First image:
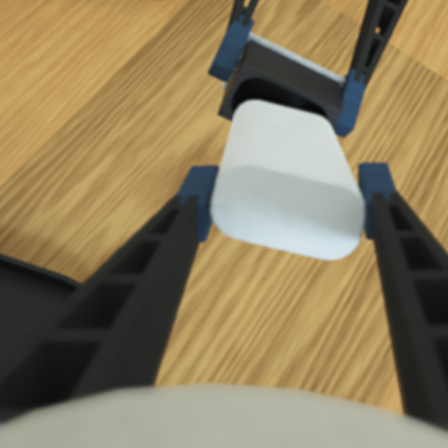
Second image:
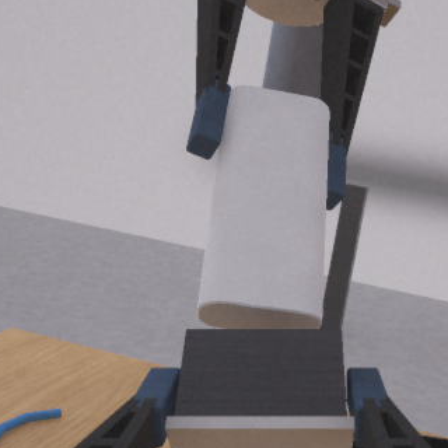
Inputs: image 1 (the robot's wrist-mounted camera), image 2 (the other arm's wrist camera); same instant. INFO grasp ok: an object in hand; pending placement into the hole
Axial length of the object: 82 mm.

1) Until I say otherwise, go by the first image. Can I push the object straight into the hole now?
No. Swing the object's rear end 2 deg left and 15 deg away from the camera, pivoting on its tip. Turn it 12 deg clockwise, as seen from its rear end. Move the object 1.7 mm left and 1.7 mm toward the camera. Then slide it straight in.
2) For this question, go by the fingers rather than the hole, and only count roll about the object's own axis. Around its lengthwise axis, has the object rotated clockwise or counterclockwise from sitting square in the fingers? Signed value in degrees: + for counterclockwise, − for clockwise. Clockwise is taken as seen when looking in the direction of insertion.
-16
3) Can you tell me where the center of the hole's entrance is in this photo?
(279, 113)
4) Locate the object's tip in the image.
(282, 133)
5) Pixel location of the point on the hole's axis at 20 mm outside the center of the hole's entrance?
(276, 137)
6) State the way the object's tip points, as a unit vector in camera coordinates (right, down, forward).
[-0.05, -0.15, 0.99]
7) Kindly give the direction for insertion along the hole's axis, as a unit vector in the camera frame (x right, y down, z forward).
[0.02, -0.39, 0.92]
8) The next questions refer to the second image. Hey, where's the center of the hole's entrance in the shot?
(265, 353)
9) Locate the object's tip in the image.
(259, 321)
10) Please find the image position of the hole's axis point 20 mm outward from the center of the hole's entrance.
(267, 299)
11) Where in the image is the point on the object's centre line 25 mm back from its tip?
(265, 248)
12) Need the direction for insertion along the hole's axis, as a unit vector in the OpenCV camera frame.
[0.00, 0.75, -0.66]
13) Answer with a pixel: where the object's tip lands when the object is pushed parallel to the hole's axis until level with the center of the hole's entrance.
(257, 355)
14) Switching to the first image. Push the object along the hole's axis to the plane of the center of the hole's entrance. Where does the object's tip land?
(283, 117)
